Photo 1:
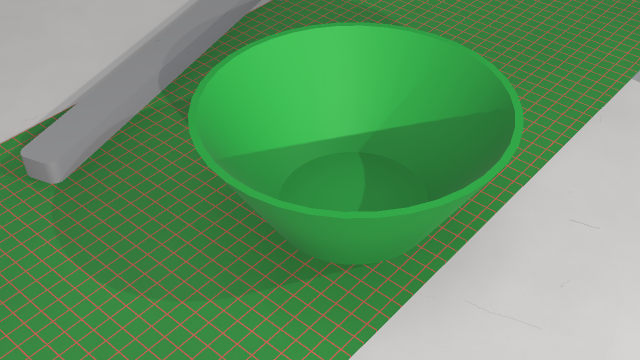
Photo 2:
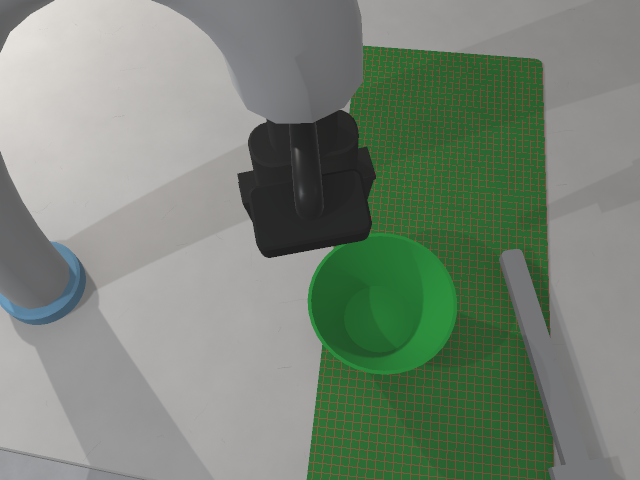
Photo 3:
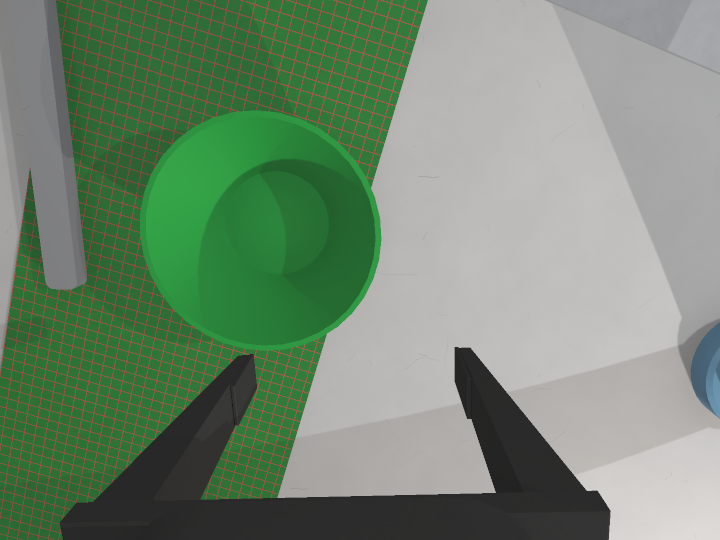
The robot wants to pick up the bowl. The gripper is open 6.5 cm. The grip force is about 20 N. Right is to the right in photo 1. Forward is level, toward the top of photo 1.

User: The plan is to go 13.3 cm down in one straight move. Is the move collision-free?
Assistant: Yes
